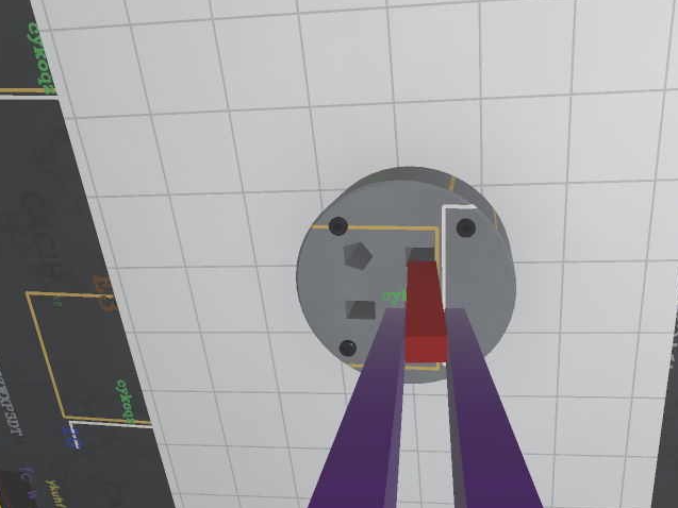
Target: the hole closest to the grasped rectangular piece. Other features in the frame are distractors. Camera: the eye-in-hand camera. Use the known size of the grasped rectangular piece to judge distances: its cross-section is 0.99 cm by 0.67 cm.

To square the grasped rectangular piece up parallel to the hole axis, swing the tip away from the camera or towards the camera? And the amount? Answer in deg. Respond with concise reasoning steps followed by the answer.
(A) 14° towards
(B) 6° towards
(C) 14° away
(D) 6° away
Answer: Tip at (421, 270)
50 mm back along its center line: (425, 330)
If it were straight, that would be at (402, 342)
The difference has a component of 17.0 px towards the camera
At about 3.43 px/mm, that's 17.0 / 3.43 = 5.0 mm
Its back end leans asin(5.0 / 50) = 6° that way, so its tip points away from the camera
Answer: B
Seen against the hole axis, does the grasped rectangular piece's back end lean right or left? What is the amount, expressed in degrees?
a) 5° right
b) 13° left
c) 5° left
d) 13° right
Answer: a
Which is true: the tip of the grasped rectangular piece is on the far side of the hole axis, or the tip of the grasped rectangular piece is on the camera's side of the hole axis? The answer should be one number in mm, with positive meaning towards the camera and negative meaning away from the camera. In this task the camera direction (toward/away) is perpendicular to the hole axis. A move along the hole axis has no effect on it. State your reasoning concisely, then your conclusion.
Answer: Tip at (421, 270), hole at (419, 257)
Gap along the axis ≈ 8.7 mm
Pushed straight in, it lands at (424, 261)
Its miss has a component of 2.6 px away from the camera
Scale that way ≈ 2.54 px/mm
Offset = 2.6 / 2.54 = 1.0 mm
Answer: -1.0
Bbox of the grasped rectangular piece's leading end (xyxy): [407, 260, 436, 279]
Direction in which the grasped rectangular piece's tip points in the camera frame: [-0.02, -0.27, 0.96]
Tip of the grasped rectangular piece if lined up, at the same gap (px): (417, 265)
